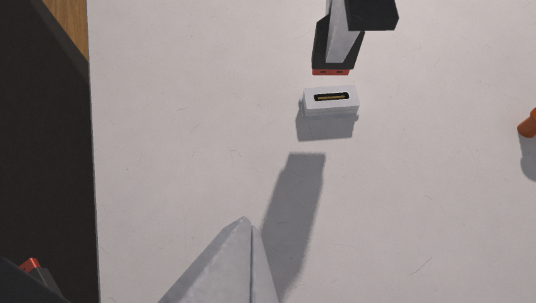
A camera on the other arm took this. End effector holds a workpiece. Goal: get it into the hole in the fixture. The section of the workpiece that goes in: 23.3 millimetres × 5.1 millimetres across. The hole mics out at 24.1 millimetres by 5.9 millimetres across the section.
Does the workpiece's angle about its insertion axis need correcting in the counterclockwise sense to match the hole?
Yes.
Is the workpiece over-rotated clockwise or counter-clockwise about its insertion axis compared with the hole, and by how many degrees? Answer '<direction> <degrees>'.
clockwise 6
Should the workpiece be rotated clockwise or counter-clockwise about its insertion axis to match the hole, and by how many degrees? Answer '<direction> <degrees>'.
counter-clockwise 6
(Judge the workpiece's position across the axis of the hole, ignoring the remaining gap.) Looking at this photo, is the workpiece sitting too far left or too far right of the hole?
It's sitting too far left.
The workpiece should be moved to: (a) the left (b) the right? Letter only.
b
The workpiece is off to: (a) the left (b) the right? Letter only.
a
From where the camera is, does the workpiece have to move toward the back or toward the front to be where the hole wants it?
front
